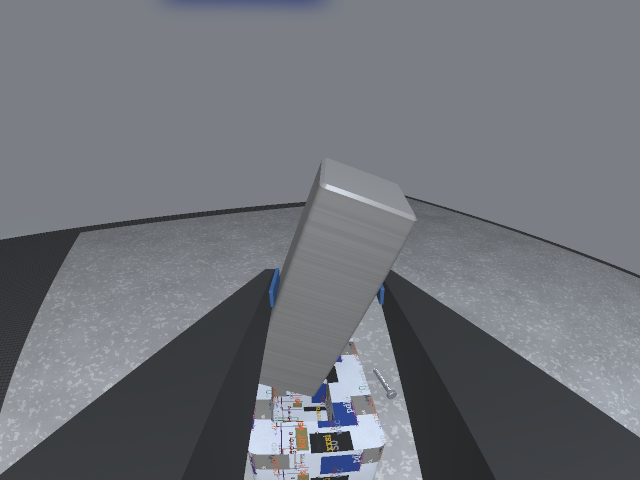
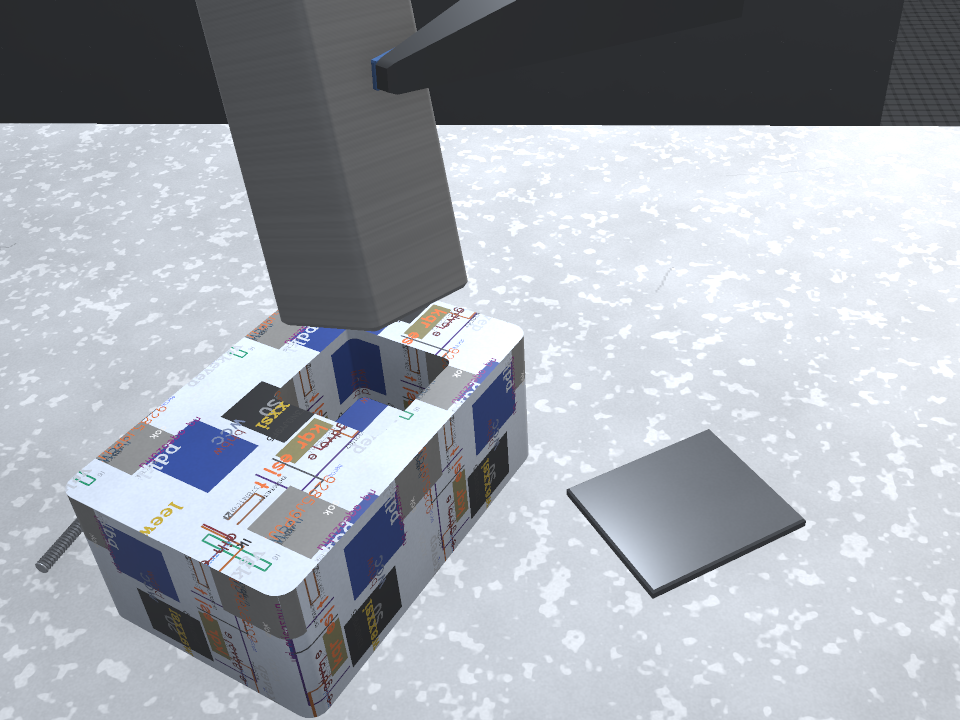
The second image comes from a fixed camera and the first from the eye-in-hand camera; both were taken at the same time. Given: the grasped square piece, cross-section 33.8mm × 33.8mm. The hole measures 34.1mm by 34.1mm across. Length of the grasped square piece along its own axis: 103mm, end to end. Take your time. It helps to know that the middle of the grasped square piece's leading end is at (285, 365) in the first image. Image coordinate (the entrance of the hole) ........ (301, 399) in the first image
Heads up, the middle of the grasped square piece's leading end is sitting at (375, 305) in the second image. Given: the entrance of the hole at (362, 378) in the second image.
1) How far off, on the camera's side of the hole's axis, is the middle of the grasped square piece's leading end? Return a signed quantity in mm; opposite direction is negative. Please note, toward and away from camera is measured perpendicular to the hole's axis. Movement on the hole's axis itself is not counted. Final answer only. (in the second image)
6.0

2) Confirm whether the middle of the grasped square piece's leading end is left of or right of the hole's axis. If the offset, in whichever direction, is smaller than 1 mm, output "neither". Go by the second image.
Right

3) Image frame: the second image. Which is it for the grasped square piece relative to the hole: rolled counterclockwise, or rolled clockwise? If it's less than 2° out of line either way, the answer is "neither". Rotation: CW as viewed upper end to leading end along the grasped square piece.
Clockwise

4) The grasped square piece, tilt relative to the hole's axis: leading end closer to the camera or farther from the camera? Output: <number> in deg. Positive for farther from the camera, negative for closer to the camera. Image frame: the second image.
-20

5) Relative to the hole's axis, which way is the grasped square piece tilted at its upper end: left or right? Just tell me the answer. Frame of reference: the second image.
Left

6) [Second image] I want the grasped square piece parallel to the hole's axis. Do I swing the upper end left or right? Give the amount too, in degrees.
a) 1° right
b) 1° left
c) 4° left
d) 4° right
d

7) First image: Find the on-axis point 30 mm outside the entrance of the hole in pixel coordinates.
(301, 360)

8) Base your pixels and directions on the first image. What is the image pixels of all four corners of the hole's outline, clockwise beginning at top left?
(271, 380), (327, 378), (335, 420), (270, 422)

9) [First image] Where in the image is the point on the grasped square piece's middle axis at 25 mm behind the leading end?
(299, 334)

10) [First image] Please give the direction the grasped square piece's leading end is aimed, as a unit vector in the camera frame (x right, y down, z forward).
[-0.34, 0.82, 0.46]

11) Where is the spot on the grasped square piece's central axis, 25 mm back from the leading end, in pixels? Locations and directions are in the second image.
(352, 204)

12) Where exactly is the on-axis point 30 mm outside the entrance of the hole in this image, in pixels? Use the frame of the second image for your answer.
(347, 283)

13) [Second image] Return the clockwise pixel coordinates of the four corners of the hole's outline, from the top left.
(270, 396), (349, 326), (452, 360), (377, 438)

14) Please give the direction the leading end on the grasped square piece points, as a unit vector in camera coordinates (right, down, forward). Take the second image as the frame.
[0.19, 0.93, 0.32]

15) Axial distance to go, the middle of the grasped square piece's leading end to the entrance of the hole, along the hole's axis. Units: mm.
26.4 mm

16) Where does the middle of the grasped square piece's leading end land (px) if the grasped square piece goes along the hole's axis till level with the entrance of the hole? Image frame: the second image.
(388, 389)

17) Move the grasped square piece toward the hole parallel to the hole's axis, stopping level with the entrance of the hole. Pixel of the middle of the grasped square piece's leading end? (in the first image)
(286, 399)
